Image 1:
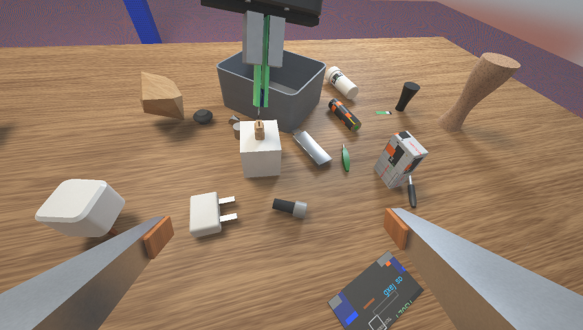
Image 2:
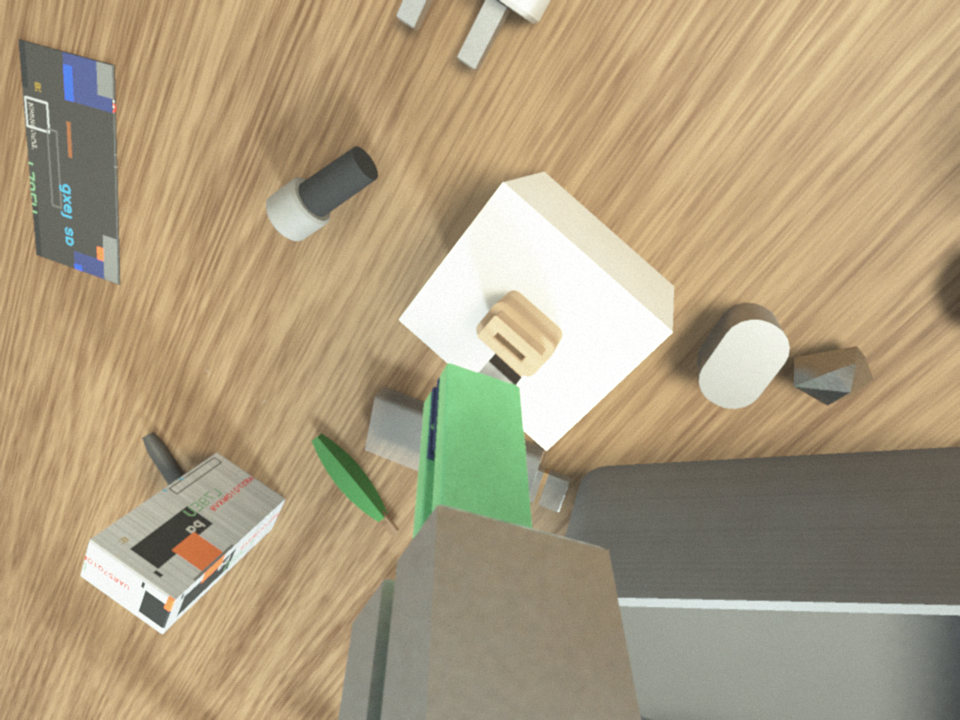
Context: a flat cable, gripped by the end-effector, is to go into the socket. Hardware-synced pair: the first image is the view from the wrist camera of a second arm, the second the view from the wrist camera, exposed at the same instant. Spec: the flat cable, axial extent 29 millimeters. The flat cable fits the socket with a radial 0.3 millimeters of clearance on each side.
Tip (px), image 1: (258, 115)
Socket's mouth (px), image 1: (259, 123)
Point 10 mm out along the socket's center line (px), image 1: (258, 116)
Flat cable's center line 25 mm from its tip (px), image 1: (261, 96)
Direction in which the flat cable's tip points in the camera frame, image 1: [-0.25, 0.63, 0.73]
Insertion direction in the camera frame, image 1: [-0.07, 0.63, 0.77]
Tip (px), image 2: (507, 366)
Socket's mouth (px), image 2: (509, 346)
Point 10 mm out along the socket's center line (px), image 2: (497, 361)
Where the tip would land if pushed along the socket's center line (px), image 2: (518, 352)
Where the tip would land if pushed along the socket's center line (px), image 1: (258, 122)
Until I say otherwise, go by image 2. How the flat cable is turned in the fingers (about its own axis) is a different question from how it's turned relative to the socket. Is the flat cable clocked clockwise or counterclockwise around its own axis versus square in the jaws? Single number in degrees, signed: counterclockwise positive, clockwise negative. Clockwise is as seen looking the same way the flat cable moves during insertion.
-8.2
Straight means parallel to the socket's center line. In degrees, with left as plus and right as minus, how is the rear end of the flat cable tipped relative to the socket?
+6.6°
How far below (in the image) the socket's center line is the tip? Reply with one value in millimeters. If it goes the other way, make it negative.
1
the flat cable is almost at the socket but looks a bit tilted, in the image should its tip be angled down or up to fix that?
its tip should be angled down.
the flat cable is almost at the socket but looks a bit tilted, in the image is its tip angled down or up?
its tip is angled up.
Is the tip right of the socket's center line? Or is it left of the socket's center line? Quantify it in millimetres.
Right, 2 mm
